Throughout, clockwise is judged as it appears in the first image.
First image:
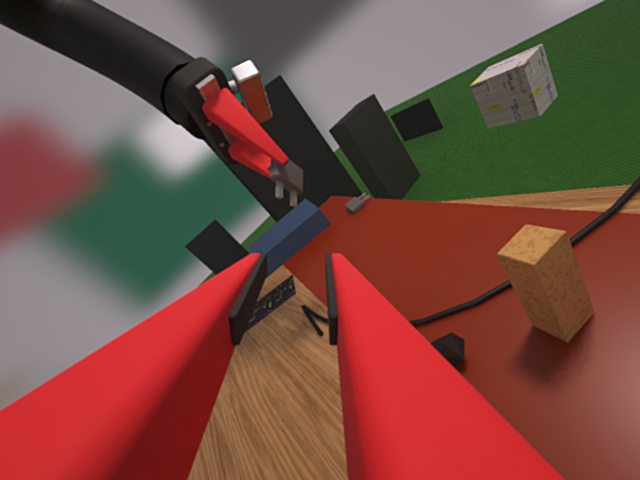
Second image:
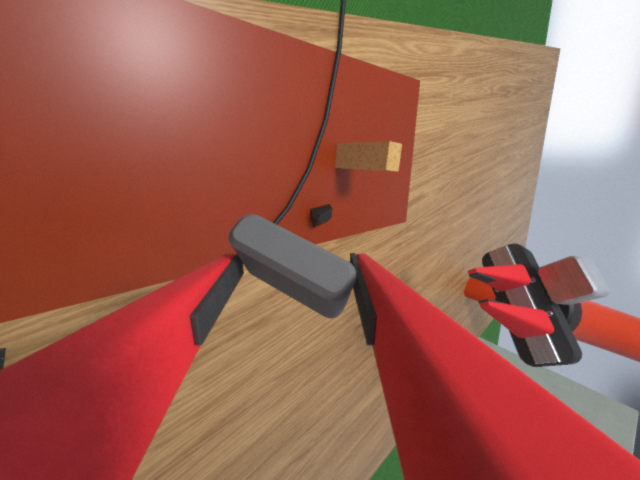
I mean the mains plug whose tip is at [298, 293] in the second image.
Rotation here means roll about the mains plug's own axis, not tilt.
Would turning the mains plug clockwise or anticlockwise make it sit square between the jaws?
clockwise
